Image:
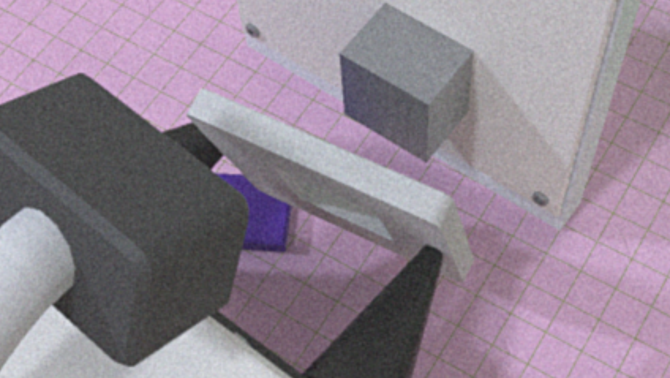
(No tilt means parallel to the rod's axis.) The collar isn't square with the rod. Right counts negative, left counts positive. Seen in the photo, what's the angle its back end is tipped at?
-13.1°
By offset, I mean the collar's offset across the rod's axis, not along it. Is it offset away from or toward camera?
Toward
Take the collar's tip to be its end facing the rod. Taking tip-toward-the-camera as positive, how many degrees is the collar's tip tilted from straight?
12.1 degrees
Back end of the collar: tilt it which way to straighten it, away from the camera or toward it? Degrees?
Toward the camera, 12.1°
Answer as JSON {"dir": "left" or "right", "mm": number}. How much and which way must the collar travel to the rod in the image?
{"dir": "left", "mm": 4.3}
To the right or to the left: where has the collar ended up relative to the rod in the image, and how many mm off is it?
To the right, 4.3 mm
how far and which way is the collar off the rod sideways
4.3 mm right
